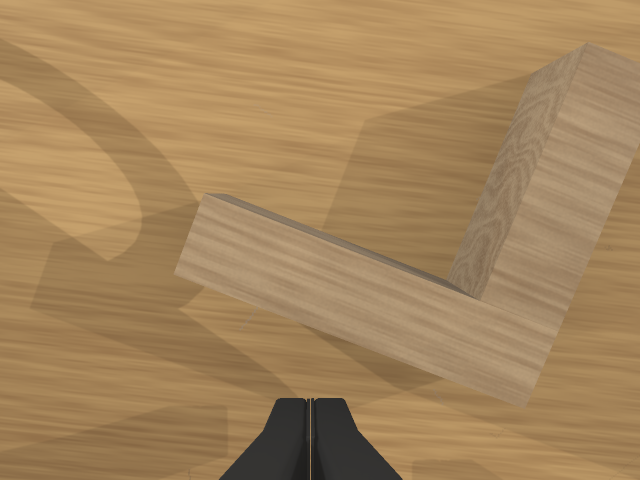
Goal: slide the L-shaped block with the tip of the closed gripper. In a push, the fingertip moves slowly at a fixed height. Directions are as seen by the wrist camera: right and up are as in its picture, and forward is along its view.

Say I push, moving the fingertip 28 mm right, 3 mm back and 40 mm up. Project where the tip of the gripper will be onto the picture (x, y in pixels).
[415, 282]

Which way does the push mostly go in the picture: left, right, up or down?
up

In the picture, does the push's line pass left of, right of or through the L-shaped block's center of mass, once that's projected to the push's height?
Through it

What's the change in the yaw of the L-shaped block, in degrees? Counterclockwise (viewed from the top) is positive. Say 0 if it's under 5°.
0

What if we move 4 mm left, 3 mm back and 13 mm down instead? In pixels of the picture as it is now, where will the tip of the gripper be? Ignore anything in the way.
[295, 479]

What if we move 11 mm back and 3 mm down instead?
[309, 453]

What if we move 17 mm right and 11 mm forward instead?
[367, 414]
